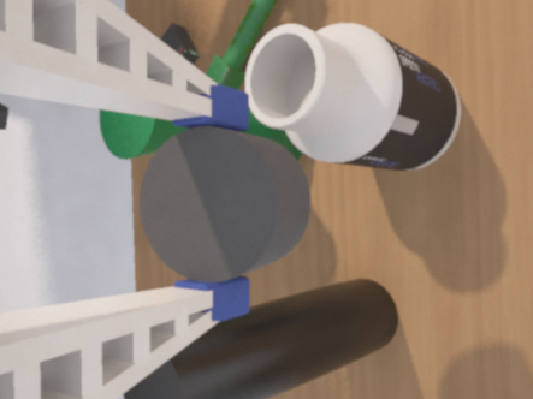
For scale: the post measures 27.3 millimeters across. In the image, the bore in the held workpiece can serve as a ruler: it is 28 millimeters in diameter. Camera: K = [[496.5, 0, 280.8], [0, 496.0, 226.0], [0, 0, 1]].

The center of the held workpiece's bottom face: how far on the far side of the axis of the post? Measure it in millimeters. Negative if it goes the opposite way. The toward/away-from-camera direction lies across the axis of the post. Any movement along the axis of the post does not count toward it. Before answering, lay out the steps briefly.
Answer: Leading end at [249, 201], post at [281, 76]
Gap along the axis ≈ 14.9 mm
Pushed straight on, it lands at [286, 201]
Its miss has a component of 25.2 px towards the camera
Scale that way ≈ 2.92 px/mm
Offset = 25.2 / 2.92 = 8.6 mm
Final answer: -8.6
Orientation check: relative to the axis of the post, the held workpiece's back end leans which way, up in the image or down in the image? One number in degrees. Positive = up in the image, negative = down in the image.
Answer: 1
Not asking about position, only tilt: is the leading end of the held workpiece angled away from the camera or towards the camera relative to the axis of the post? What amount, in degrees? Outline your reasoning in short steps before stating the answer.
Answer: If it were straight, the held workpiece would be seen about 42° from end-on
It's seen about 24° from end-on
Its back end leans 42 - 24 = 18° towards the camera, so its leading end points away from the camera
Final answer: Away, 18°
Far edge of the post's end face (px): [246, 74]
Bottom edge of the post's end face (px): [273, 125]
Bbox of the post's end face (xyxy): [245, 25, 322, 126]
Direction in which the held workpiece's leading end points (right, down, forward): [0.35, -0.08, 0.93]
